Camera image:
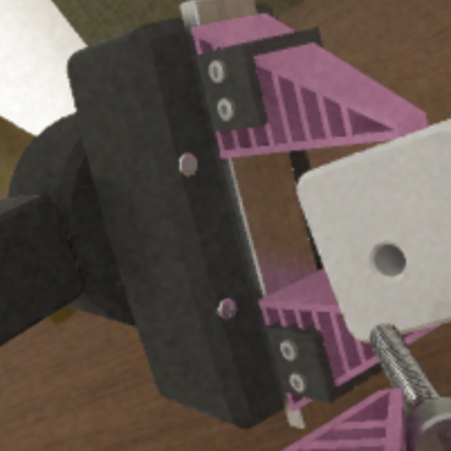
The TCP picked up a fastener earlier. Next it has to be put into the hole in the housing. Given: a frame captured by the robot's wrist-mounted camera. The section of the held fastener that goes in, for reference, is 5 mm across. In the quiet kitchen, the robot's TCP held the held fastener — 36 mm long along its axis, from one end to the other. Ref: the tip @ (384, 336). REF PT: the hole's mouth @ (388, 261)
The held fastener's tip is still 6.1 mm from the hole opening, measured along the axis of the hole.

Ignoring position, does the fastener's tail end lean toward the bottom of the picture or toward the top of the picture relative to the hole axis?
down

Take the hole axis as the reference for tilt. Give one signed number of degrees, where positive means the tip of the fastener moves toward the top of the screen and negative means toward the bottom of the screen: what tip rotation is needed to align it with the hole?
-1.7

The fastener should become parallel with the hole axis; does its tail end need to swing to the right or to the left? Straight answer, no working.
left

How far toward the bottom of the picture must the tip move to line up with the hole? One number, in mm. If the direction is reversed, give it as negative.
-11

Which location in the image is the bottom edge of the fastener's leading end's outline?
(384, 350)

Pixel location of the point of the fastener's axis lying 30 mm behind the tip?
(435, 424)

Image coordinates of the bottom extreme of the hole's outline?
(388, 277)

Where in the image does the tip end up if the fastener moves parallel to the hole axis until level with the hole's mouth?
(395, 323)

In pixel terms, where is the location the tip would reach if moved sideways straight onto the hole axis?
(376, 271)

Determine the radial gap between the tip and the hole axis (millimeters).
11 mm
